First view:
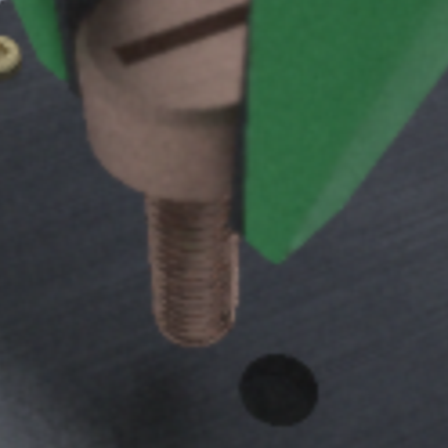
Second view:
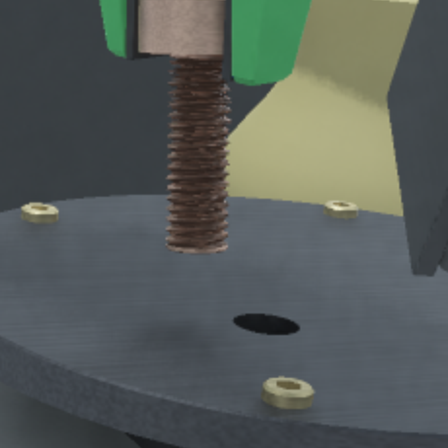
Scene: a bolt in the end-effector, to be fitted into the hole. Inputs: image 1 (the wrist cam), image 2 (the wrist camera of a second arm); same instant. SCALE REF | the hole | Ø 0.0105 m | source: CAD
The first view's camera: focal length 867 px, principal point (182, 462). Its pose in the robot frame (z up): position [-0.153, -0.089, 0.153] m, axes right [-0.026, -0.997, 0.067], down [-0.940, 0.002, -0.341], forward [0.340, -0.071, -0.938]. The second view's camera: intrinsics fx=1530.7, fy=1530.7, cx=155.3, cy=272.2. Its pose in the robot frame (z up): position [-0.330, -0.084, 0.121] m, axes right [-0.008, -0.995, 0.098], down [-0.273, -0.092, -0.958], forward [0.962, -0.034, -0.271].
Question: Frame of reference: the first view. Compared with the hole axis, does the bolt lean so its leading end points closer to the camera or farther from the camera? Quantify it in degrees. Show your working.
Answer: Leading end at (194, 315)
30 mm back along its center line: (192, 121)
If it were straight, that would be at (221, 146)
The difference has a component of 18.7 px farther from the camera
At about 9.04 px/mm, that's 18.7 / 9.04 = 2.1 mm
Its tail end leans asin(2.1 / 30) = 4° that way, so its leading end points closer to the camera
Final answer: closer, 4 degrees
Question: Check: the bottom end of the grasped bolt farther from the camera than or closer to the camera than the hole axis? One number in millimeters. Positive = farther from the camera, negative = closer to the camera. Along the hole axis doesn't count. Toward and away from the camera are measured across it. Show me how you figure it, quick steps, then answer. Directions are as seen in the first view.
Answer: The first view: leading end at (194, 315), hole at (278, 389)
The second view: leading end at (196, 249), hole at (266, 324)
Let g be the gap along the axis, d the offset away from the first view's camera, and s the offset to the right in the first view
s ≈ -12.7 mm
In the first view it looks 4.6 mm out along the axis: 0.45 g + 0.89 d + 0.11 s = 4.6
In the second view it looks 10.2 mm out along the axis: 0.96 g + 0.29 d - 0.05 s = 10.2
Solving: g = 9.4 mm, d = 2.0 mm
Final answer: 2.0
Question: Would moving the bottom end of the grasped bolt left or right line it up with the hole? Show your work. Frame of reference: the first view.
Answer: Leading end at (194, 315), hole at (278, 389)
Gap along the axis ≈ 9.4 mm
Pushed straight in, it lands at (189, 350)
Its miss has a component of 97.0 px left
Scale that way ≈ 7.64 px/mm
Offset = 97.0 / 7.64 = 12.7 mm
Final answer: right
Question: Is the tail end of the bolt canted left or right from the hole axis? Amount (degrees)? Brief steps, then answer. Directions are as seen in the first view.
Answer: Leading end at (194, 315)
30 mm back along its center line: (192, 121)
If it were straight, that would be at (221, 146)
The difference has a component of 35.6 px left
At about 11.14 px/mm, that's 35.6 / 11.14 = 3.2 mm
Its tail end leans asin(3.2 / 30) = 6° that way, so its leading end points right
Final answer: left, 6 degrees
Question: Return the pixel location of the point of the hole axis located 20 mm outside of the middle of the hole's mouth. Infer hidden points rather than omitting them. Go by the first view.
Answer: (310, 312)
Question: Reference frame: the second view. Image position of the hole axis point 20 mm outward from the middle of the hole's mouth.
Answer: (282, 197)
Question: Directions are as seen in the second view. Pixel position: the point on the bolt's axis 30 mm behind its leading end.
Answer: (200, 54)
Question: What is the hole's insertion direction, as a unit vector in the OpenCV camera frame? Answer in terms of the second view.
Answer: [-0.10, 0.96, 0.27]
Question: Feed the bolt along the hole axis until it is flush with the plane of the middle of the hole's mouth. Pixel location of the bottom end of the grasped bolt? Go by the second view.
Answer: (190, 306)
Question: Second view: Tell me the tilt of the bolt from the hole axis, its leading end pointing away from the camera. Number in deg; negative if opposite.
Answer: -5
